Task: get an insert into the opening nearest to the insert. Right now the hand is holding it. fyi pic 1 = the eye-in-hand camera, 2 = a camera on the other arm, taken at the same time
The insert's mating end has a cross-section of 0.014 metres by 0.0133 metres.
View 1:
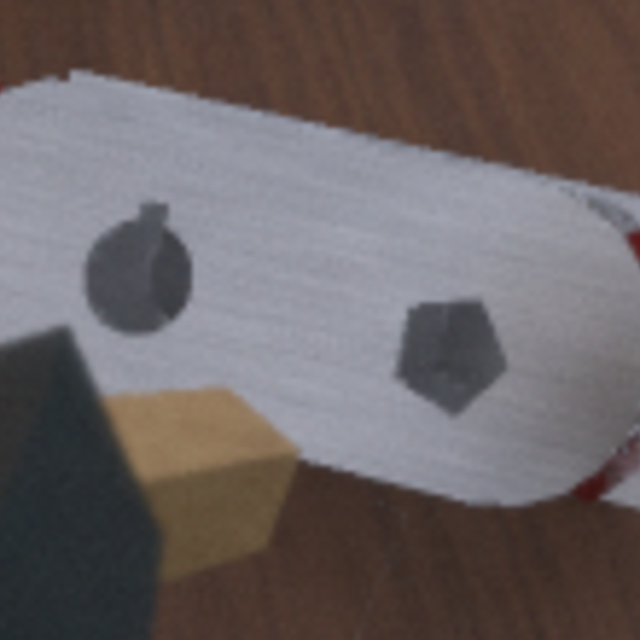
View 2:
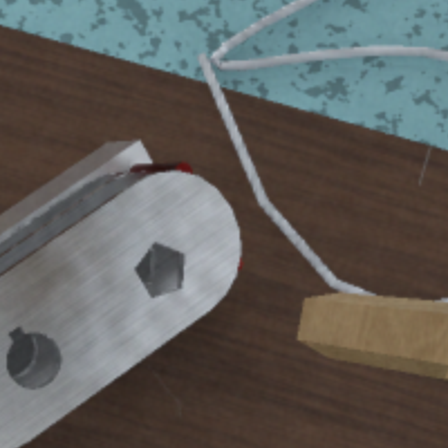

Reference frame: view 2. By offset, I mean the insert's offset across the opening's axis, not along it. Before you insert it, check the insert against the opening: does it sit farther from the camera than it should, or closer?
Farther
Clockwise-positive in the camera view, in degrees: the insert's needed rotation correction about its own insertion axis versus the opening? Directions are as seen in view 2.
29°
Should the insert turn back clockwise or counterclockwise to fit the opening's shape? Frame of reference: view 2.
clockwise
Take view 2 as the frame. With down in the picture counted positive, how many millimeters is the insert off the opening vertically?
5.3 mm
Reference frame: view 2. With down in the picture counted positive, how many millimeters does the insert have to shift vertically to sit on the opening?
-5.3 mm
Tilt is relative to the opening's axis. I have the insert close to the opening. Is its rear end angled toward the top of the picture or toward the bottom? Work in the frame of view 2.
Top
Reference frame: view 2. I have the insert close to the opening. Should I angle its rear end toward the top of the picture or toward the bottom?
Bottom
